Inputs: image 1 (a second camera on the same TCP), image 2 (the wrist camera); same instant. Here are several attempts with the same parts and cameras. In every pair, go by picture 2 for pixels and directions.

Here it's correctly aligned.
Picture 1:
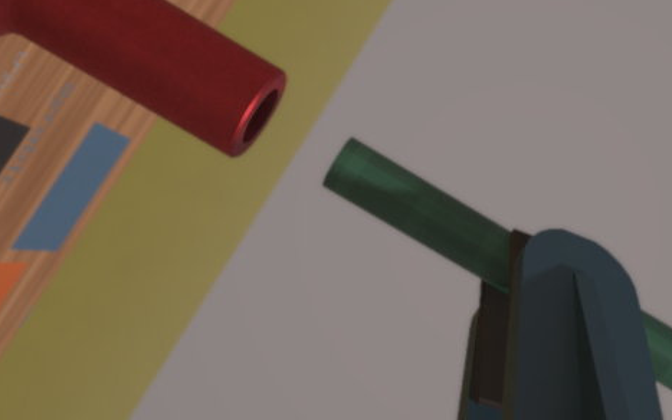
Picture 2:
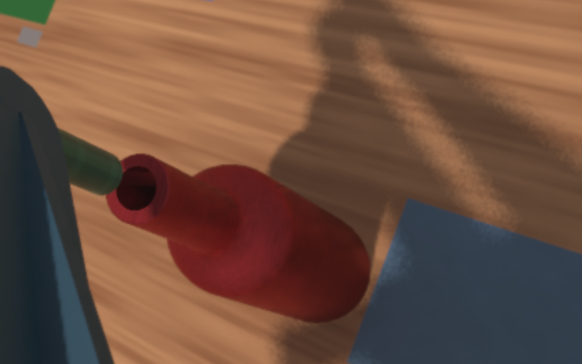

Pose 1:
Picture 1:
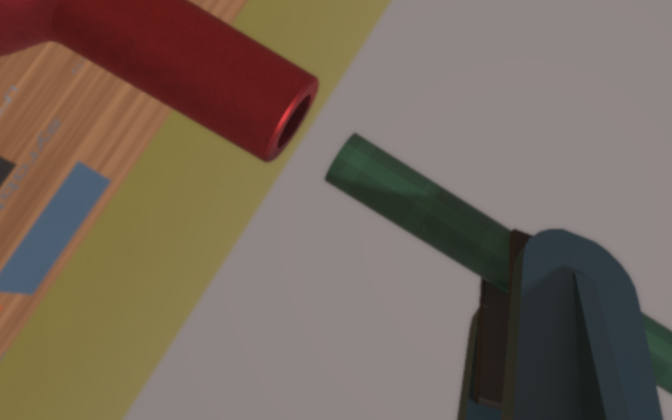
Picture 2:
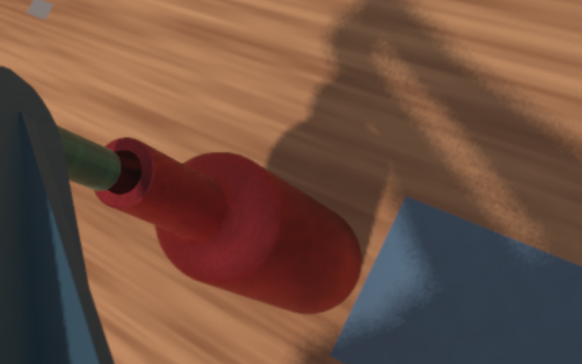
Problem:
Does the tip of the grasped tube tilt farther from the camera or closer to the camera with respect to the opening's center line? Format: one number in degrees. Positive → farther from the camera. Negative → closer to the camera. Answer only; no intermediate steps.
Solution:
2
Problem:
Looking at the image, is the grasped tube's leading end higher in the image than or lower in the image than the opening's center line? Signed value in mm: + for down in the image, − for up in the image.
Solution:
1.1
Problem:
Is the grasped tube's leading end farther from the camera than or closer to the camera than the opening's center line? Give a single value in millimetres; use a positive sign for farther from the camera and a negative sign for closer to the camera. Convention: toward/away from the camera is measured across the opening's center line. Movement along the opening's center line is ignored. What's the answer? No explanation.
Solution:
-1.1
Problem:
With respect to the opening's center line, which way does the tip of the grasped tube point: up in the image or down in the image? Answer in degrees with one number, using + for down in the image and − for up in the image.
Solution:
-1
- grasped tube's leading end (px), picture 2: [101, 169]
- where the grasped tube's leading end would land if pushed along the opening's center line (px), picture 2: [123, 179]
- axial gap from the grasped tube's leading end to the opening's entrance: 7.9 mm

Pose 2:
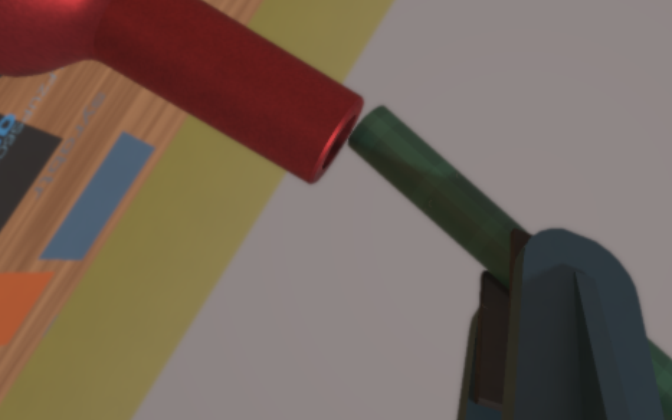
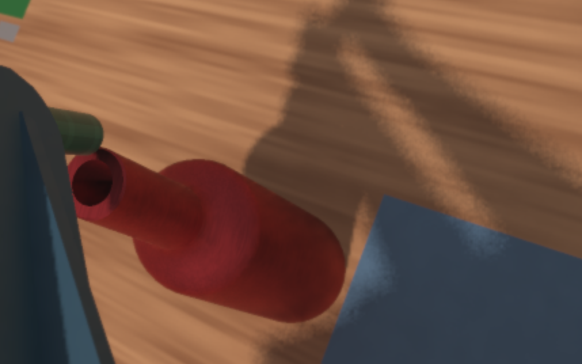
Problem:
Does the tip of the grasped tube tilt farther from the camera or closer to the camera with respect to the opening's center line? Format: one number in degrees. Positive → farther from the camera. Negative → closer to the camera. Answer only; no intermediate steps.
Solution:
12
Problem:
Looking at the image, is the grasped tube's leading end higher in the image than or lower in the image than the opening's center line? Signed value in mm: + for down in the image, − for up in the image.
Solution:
-7.5
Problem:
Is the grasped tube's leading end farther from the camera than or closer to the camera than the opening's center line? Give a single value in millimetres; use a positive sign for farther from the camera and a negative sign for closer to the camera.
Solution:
5.1
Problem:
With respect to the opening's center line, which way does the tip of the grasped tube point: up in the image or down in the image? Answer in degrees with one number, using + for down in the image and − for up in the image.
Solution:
-9
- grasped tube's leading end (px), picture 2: [84, 134]
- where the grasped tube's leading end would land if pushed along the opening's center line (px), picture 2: [87, 136]
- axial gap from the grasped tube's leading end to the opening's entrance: 1.2 mm

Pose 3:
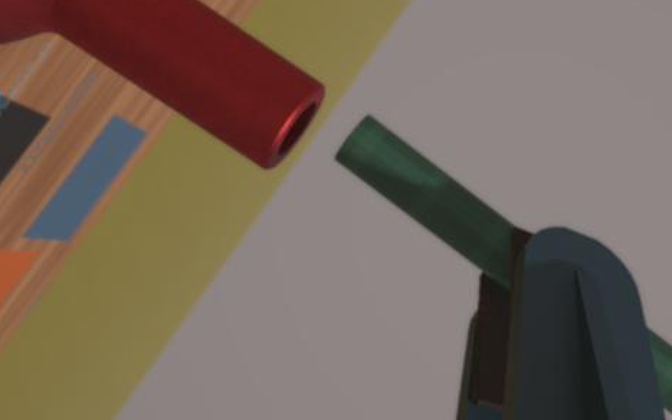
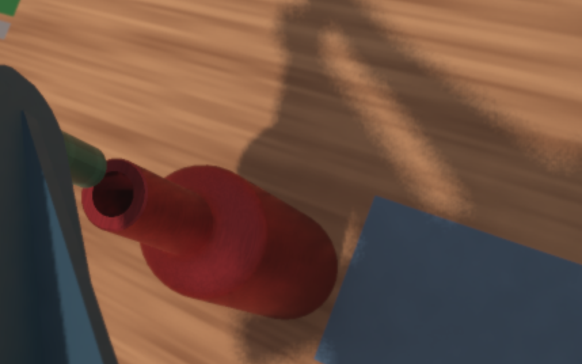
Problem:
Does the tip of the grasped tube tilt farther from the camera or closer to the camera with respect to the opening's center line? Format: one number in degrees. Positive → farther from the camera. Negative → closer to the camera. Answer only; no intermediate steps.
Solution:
3
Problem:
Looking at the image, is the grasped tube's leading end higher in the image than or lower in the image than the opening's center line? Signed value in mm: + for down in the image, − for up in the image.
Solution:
-2.8
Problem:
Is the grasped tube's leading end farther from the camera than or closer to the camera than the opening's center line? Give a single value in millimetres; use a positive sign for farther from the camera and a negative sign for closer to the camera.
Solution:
3.5
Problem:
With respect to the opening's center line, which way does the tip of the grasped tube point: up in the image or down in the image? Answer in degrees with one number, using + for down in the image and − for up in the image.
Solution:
0
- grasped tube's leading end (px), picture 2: [86, 166]
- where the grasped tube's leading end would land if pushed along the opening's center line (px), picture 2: [103, 173]
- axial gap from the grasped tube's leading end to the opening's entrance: 6.1 mm

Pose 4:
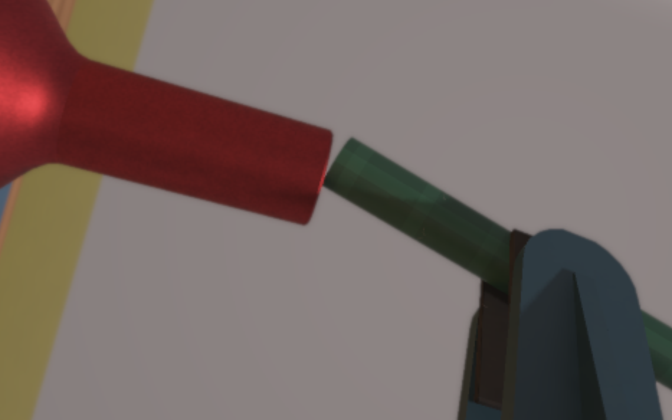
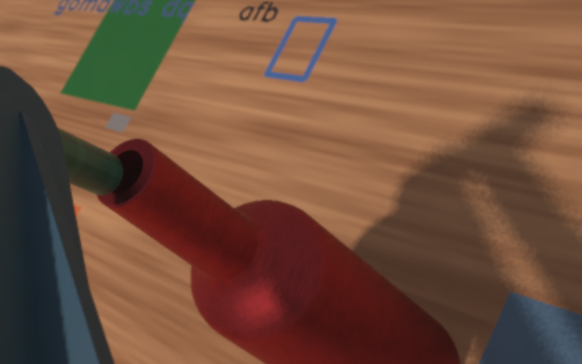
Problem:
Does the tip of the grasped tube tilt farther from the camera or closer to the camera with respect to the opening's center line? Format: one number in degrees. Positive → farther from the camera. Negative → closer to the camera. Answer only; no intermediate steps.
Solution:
18
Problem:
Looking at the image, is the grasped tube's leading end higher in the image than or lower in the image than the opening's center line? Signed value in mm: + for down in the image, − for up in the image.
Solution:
2.4
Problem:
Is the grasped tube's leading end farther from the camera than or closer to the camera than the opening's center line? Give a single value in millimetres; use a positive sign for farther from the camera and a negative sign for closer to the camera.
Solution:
2.3
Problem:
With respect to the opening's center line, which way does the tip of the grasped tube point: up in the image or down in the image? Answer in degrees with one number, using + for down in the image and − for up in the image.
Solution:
-7
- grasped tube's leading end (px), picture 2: [103, 173]
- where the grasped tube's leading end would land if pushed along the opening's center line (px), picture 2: [108, 177]
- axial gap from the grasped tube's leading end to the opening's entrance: 1.4 mm
